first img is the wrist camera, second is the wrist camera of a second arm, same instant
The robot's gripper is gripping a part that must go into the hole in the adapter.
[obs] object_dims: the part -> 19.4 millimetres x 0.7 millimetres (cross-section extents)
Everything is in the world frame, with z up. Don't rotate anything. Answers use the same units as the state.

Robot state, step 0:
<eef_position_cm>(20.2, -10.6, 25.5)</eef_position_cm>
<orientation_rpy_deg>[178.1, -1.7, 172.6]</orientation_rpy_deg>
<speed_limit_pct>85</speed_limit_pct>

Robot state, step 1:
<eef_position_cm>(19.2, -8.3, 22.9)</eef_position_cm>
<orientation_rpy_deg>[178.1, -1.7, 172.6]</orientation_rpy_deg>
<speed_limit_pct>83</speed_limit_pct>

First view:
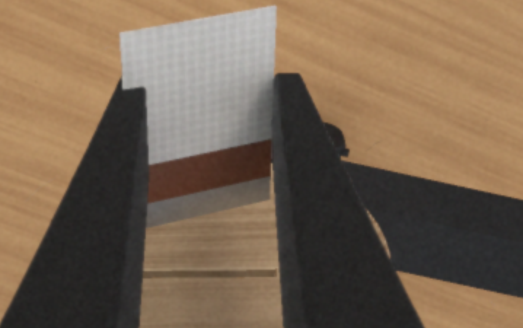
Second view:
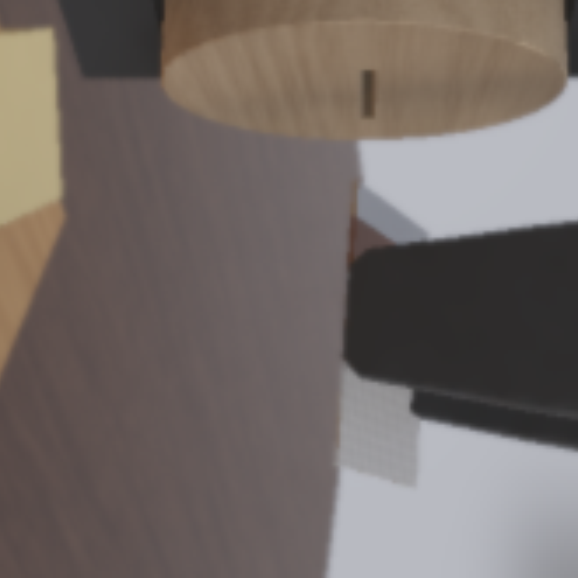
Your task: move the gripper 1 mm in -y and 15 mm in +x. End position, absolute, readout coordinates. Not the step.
(20.7, -8.4, 22.9)
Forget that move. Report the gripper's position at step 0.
(20.2, -10.6, 25.5)
